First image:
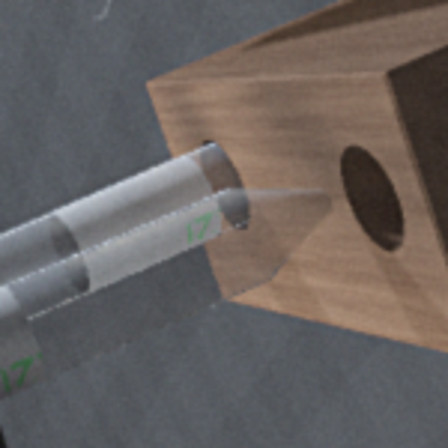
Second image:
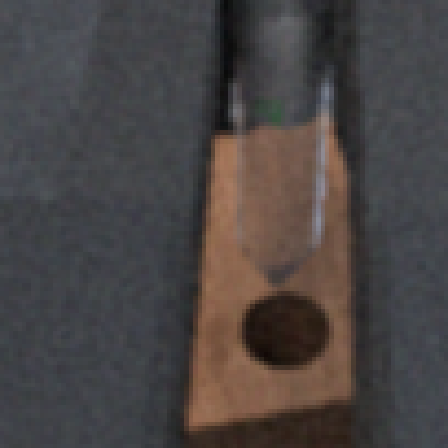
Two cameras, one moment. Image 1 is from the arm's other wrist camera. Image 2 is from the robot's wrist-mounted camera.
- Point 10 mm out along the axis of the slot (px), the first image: (281, 239)
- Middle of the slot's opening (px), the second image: (285, 330)
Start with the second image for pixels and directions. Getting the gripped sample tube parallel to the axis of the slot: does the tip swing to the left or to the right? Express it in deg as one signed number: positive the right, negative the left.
-1
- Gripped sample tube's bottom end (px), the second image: (276, 278)
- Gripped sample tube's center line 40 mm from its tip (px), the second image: (284, 51)
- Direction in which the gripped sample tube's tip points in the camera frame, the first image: [0.90, -0.40, 0.17]
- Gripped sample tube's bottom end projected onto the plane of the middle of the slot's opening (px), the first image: (341, 194)
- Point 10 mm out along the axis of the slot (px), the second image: (288, 282)
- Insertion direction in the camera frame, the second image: [-0.08, 0.71, 0.70]
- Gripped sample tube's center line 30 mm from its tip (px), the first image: (51, 321)
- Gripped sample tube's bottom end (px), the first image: (326, 201)
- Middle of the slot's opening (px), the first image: (372, 198)
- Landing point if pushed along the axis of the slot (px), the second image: (275, 286)
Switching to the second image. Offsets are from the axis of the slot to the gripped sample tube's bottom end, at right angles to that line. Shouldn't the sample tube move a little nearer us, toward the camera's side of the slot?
Yes
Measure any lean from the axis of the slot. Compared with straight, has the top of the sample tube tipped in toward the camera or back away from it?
It has tipped 2 degrees back away from the camera.
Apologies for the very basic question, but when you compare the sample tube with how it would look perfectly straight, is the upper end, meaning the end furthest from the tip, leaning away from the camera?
Yes
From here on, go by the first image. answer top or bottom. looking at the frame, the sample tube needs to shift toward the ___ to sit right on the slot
bottom
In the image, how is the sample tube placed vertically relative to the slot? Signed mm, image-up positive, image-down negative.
+1.6 mm
